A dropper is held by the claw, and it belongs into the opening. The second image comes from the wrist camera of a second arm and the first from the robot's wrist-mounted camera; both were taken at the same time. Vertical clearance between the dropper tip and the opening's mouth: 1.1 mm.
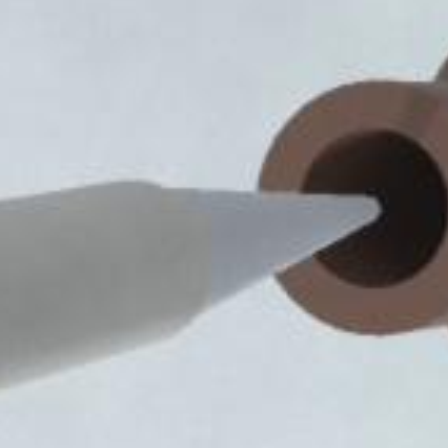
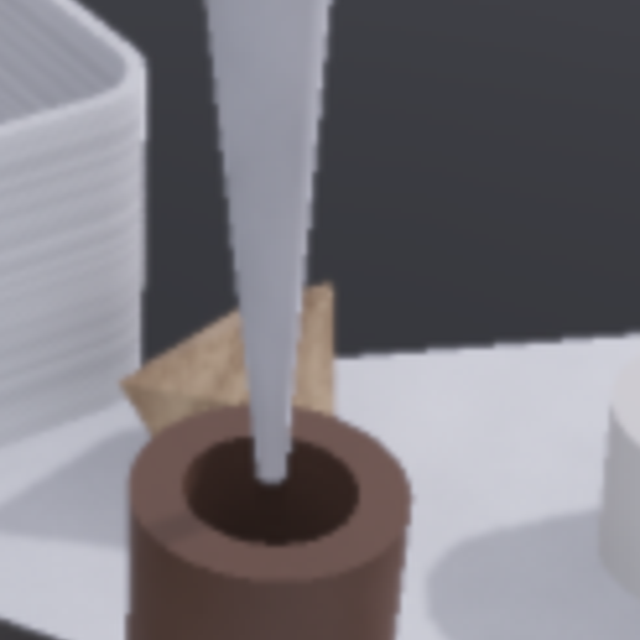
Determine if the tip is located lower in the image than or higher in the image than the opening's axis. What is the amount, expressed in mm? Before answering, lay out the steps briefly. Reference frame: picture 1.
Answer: Tip at [367, 209], opening at [373, 208]
Gap along the axis ≈ 1.1 mm
Pushed straight in, it lands at [373, 208]
Its miss has a component of 0.1 px toward the bottom of the picture
Scale that way ≈ 14.03 px/mm
Offset = 0.1 / 14.03 = 0.0 mm
So: 0.0 mm
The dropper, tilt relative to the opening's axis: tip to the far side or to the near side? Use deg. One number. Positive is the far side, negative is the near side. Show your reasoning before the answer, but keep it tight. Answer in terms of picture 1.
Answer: Tip at [367, 209]
50 mm back along its center line: [93, 272]
If it were straight, that would be at [21, 232]
The difference has a component of 67.2 px to the near side
At about 15.74 px/mm, that's 67.2 / 15.74 = 4.3 mm
Its rear end leans asin(4.3 / 50) = 5° that way, so its tip points to the far side
So: 5
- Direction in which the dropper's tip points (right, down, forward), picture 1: [0.46, -0.10, 0.88]
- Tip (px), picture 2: [271, 474]
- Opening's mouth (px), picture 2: [271, 488]
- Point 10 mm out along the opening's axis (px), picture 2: [279, 359]
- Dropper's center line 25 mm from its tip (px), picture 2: [268, 104]
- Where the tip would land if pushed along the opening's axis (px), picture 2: [270, 488]
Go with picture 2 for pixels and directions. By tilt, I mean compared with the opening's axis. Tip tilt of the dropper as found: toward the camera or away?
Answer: As found, the tip is tilted 4° toward the camera.
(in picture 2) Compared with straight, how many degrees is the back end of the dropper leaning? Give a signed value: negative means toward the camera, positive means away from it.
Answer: +4°
